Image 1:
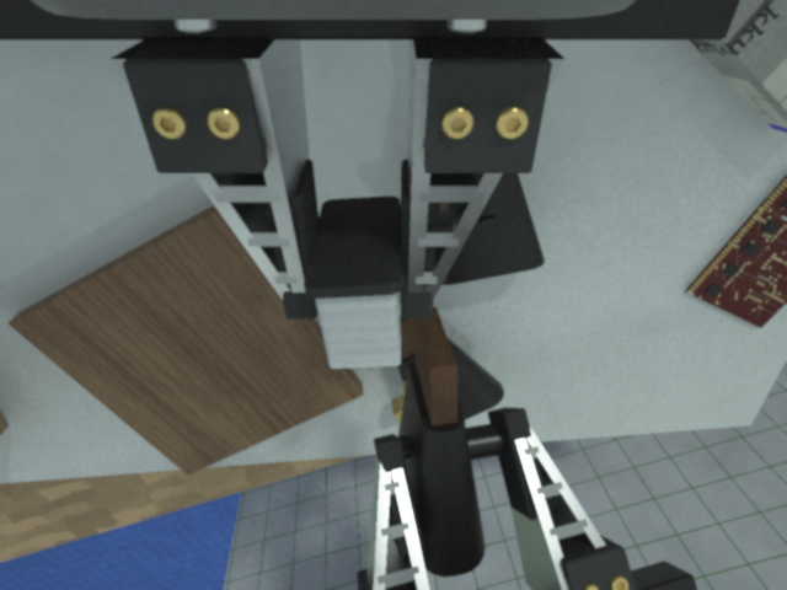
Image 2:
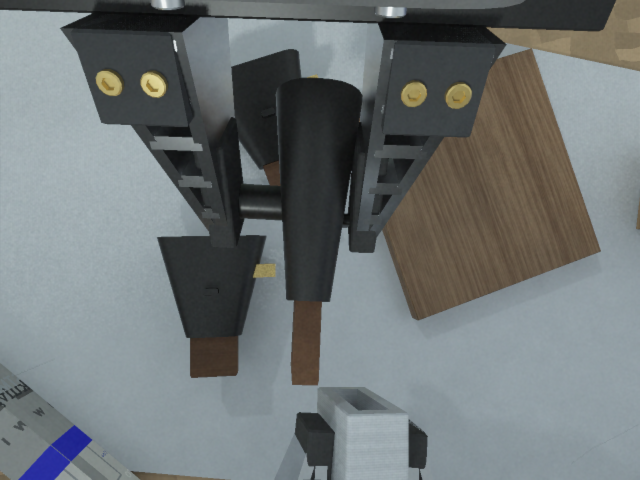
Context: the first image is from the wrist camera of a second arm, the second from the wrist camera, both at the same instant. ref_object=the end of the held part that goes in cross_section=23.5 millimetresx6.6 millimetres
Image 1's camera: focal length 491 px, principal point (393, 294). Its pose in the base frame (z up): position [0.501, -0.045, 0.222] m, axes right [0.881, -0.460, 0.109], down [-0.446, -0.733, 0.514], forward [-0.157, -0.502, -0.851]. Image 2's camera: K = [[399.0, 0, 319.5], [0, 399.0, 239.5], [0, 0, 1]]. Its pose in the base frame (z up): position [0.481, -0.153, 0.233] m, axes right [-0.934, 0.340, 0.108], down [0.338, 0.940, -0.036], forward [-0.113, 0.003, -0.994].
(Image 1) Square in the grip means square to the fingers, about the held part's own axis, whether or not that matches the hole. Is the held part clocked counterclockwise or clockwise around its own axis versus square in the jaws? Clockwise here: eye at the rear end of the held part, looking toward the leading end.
Counterclockwise

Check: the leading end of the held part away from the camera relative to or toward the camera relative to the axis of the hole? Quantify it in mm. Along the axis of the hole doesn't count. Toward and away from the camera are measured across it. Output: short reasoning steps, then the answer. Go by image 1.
Image 1: leading end at (433, 335), hole at (367, 319)
Image 2: leading end at (303, 376), hole at (357, 398)
Let g be the gap along the axis, d the offset away from image 1's camera, and s the offset to the right in image 1
s ≈ 16.0 mm
In image 1 it looks 6.3 mm out along the axis: 0.75 g - 0.66 d + 0.06 s = 6.3
In image 2 it looks 4.8 mm out along the axis: 0.98 g + 0.2 d - 0.06 s = 4.8
Solving: g = 6.1 mm, d = -1.1 mm
So: Toward, 1.1 mm

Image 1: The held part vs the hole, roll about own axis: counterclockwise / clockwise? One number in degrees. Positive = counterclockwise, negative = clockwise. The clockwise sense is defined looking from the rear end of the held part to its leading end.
-8

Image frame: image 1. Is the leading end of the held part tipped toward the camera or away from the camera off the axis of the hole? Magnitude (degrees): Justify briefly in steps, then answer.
Leading end at (433, 335)
50 mm back along its center line: (436, 453)
If it were straight, that would be at (435, 450)
The difference has a component of 3.3 px toward the camera
At about 2.8 px/mm, that's 3.3 / 2.8 = 1.2 mm
Its rear end leans asin(1.2 / 50) = 1° that way, so its leading end points away from the camera
So: Away, 1 degree
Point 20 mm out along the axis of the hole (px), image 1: (375, 373)
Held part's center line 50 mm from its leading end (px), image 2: (311, 197)
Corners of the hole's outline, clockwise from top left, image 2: (331, 389), (357, 389), (389, 409), (358, 410)
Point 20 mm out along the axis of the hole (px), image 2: (359, 325)
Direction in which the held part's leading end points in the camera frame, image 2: [-0.04, 0.99, -0.14]
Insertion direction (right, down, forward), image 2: [-0.04, 0.99, -0.17]
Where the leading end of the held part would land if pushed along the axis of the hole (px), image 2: (302, 399)
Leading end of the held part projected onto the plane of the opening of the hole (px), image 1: (433, 317)
